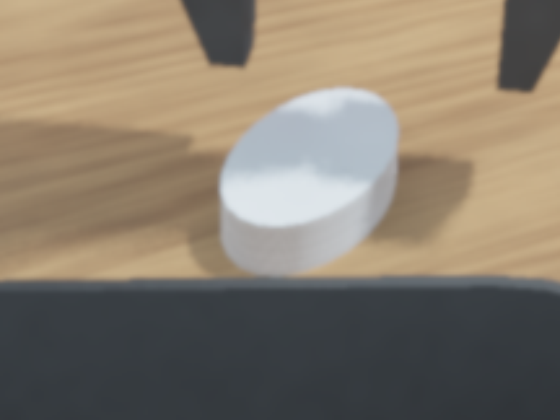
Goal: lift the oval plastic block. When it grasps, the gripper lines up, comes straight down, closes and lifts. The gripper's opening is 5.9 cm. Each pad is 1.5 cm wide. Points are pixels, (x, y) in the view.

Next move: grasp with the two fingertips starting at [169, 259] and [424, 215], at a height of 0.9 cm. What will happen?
It slips out as the fingers close.
